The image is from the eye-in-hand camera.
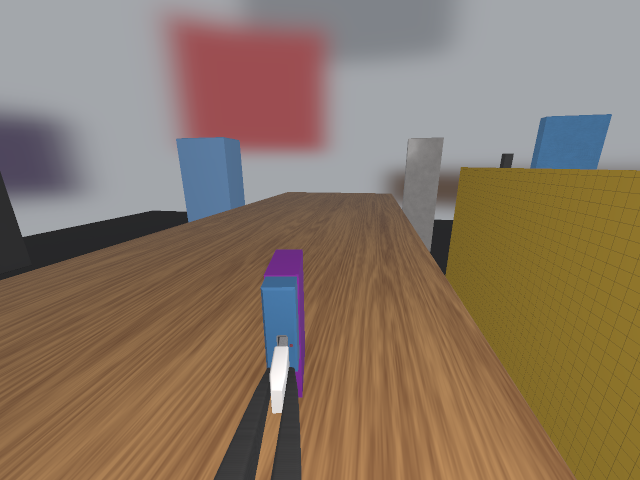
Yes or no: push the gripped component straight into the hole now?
No. Move the gripped component 1 mm to the left and 2 mm further from the camera. Then push it straight in.
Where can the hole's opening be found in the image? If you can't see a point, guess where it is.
(282, 345)
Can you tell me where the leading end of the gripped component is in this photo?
(284, 345)
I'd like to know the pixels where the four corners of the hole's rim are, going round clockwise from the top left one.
(277, 336), (286, 336), (286, 354), (278, 354)
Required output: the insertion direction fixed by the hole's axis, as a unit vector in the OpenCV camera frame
[-0.02, -0.28, 0.96]
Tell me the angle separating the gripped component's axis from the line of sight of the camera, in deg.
38
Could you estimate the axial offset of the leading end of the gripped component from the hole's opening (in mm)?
3
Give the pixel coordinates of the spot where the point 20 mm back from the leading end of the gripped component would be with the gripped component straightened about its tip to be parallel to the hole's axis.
(279, 372)
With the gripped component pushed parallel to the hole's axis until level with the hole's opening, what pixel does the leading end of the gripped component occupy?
(284, 342)
